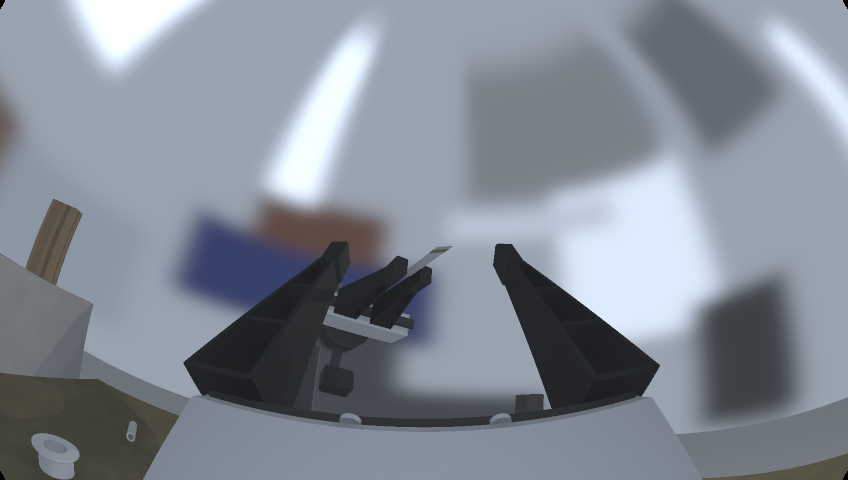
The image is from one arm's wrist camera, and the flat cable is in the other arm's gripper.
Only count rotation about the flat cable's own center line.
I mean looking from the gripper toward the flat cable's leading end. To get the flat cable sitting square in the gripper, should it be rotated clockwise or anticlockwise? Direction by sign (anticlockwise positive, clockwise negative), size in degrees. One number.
26
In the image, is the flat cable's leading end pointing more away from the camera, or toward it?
toward
